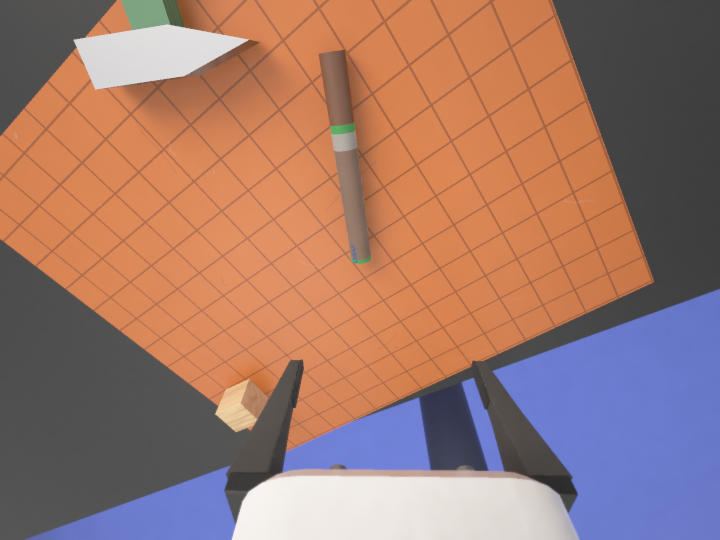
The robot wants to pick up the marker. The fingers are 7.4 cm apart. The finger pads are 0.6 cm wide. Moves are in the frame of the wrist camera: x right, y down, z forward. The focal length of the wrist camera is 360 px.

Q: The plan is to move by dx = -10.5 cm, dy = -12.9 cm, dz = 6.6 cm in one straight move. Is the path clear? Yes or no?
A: Yes

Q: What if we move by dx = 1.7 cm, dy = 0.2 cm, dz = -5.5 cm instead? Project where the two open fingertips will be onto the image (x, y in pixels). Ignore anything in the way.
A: (331, 420) and (588, 422)

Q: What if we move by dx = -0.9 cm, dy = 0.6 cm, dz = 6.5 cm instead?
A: (305, 345) and (423, 346)

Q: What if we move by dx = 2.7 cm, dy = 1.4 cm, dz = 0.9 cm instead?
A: (363, 387) and (522, 388)

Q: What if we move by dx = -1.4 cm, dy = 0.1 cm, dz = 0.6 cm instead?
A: (275, 362) and (437, 363)

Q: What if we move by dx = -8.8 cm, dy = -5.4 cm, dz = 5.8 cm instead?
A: (173, 249) and (295, 249)

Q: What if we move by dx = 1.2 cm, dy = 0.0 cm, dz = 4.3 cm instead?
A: (336, 343) and (469, 344)

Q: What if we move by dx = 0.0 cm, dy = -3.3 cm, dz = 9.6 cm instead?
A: (324, 282) and (429, 282)

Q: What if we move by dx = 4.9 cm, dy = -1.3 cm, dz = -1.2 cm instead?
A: (417, 339) and (599, 340)
